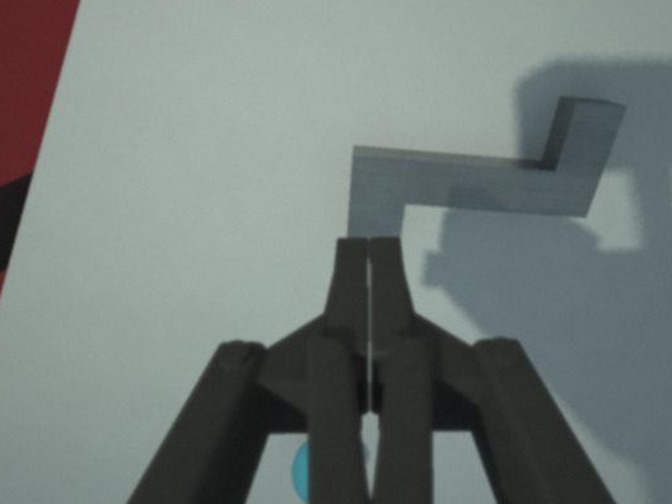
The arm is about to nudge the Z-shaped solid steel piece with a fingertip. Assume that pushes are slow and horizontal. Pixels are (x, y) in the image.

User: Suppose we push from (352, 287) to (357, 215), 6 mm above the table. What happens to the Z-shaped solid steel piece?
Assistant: It slides, and turns clockwise by about 15° (seen from above).

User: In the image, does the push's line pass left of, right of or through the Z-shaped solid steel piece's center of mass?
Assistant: Left of it

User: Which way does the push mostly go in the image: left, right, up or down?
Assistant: up
